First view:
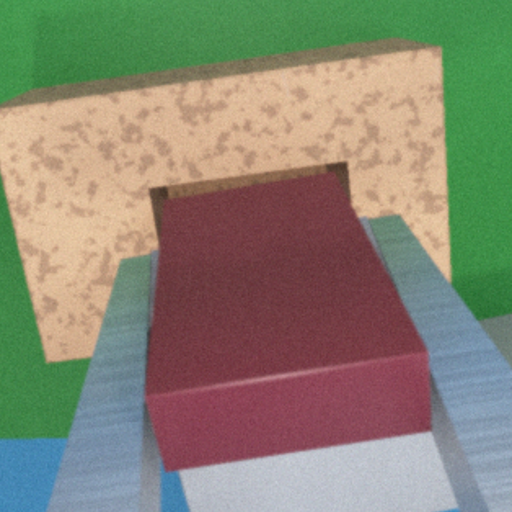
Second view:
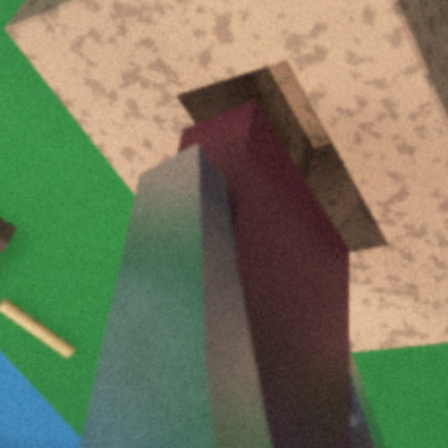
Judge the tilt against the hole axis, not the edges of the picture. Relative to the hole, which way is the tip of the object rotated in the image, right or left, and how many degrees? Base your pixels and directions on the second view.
Left, 6 degrees
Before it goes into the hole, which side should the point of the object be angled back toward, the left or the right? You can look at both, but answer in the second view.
It should be angled back toward the right.
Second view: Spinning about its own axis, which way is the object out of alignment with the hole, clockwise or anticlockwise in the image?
It's out anticlockwise.
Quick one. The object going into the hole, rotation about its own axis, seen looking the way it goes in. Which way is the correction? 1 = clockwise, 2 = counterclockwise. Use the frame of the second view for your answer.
1
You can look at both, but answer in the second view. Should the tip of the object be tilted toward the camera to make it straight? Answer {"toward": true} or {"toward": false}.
{"toward": true}
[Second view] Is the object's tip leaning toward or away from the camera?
It's leaning away from the camera.
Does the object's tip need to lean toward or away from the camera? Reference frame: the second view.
It needs to lean toward the camera.
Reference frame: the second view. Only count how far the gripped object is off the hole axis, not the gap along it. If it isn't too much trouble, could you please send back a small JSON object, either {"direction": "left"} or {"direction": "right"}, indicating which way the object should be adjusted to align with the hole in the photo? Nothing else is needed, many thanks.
{"direction": "right"}
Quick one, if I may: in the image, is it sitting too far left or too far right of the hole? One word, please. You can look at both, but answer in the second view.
left
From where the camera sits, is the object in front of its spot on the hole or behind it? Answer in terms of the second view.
behind
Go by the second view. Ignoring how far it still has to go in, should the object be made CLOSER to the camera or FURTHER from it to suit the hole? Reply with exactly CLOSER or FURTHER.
CLOSER
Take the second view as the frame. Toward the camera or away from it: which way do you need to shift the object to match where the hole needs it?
Toward
